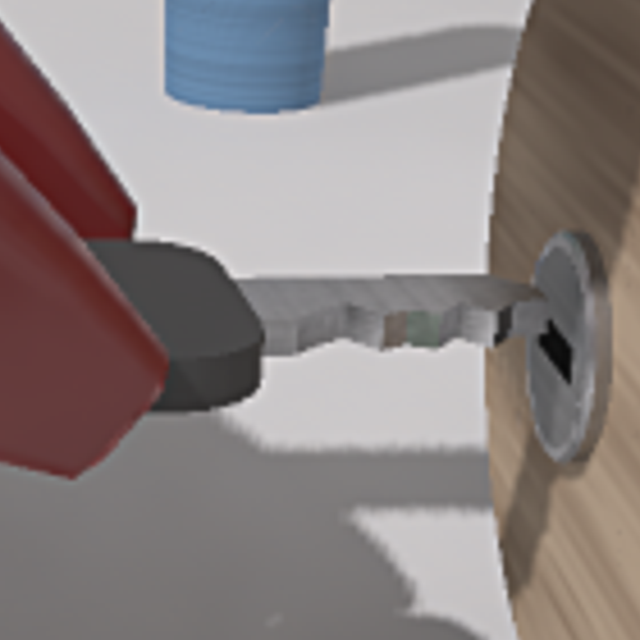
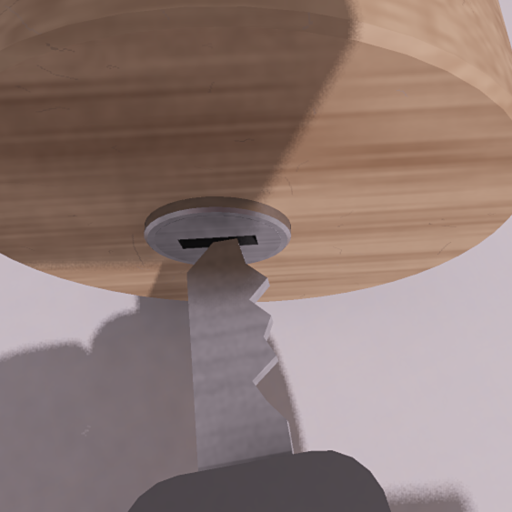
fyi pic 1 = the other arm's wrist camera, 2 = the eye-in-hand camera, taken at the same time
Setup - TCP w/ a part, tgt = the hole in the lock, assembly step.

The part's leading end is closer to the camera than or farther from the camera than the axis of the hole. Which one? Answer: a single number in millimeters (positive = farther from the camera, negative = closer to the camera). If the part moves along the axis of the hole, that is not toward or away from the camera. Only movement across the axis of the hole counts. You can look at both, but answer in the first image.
-2.6

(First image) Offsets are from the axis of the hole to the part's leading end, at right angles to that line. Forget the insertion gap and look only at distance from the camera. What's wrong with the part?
Too close to the camera.

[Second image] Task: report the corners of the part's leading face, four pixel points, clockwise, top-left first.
[213, 242], [237, 238], [240, 247], [217, 251]

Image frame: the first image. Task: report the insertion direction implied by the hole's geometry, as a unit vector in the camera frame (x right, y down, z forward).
[0.98, 0.02, 0.20]

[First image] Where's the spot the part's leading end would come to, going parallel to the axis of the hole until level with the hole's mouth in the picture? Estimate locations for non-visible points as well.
[566, 310]

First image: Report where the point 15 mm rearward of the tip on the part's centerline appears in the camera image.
[341, 314]

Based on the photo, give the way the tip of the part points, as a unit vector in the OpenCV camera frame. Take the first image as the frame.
[0.95, -0.02, 0.30]

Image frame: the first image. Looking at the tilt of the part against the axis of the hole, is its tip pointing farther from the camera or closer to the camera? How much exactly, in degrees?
6 deg farther

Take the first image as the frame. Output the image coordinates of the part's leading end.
[541, 309]

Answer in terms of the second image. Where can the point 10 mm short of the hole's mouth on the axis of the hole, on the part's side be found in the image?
[215, 326]

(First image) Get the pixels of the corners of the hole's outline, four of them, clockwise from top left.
[542, 307], [574, 349], [570, 388], [538, 343]

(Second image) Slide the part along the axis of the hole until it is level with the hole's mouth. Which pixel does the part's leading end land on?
[227, 229]

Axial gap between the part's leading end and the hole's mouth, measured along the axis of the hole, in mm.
1.9 mm

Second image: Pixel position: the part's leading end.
[227, 245]

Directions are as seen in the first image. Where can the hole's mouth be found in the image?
[555, 346]

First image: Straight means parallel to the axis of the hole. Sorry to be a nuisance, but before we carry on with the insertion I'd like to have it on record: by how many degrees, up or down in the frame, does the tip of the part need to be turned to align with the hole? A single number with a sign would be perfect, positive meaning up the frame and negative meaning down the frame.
-2°

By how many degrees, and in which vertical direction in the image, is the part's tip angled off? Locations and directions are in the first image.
2° up

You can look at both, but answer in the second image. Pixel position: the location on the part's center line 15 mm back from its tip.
[240, 384]

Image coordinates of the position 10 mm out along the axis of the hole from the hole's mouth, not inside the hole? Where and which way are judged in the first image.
[423, 345]

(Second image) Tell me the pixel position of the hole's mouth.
[218, 241]
